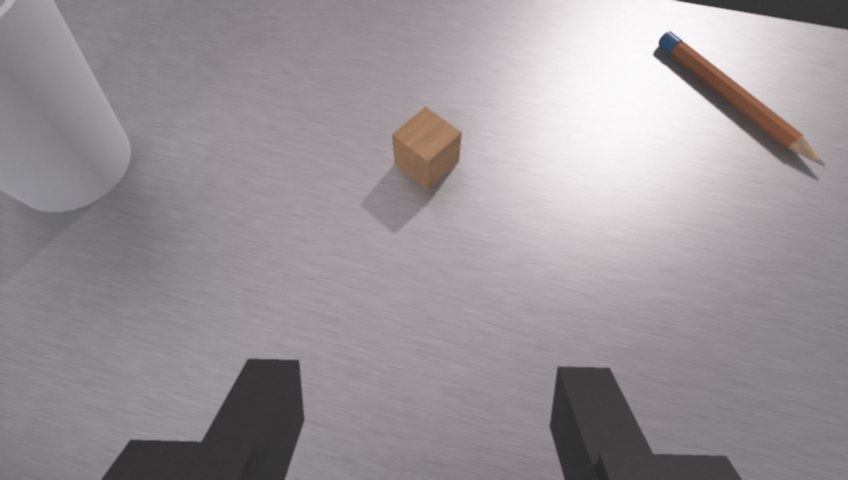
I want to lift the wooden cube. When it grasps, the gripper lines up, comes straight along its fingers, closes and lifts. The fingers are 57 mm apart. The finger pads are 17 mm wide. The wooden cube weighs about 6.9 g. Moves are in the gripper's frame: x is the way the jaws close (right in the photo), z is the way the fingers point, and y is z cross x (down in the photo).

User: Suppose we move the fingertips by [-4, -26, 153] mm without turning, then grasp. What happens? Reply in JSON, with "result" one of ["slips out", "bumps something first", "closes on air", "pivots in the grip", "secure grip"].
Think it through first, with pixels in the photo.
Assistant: Open fingertips: [364, 139] and [484, 142]
Their height above the table: 12 mm
Way in: clear.
The fingers overlap it by 21 mm from their tips.
Width at the pads: 31 mm
Once gripped, the pads press on it head-on.
Weight: about 6.9 g
Center of mass: [426, 148]
The pads can hold that.
Answer: {"result": "secure grip"}

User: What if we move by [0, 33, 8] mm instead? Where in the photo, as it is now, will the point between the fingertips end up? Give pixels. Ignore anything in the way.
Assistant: [425, 472]

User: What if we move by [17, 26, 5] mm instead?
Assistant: [493, 465]

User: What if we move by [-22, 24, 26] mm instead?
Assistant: [352, 399]
